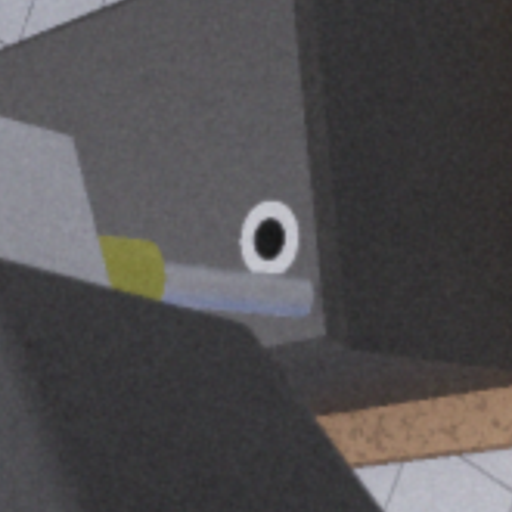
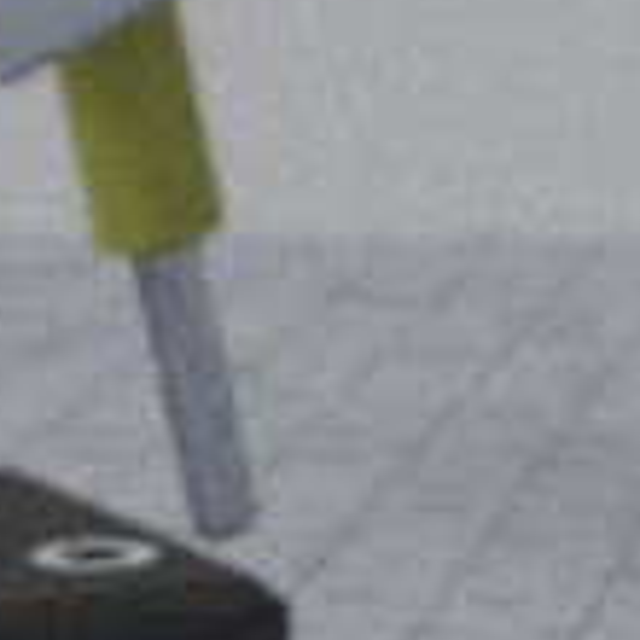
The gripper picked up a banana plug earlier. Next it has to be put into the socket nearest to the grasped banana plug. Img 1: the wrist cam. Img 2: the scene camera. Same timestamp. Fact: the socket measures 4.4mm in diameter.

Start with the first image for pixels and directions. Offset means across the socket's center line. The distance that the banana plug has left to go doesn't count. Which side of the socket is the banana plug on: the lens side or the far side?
the lens side
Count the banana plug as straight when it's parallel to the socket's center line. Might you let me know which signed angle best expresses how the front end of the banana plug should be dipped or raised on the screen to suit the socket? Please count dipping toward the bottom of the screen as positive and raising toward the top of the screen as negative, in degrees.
+2°
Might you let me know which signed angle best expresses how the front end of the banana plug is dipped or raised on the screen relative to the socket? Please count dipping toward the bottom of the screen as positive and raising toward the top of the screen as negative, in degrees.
-2°
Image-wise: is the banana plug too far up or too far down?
Too far down
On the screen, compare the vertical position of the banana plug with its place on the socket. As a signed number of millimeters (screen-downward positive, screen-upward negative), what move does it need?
-5 mm
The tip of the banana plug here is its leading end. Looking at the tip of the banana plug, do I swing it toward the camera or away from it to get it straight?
Away
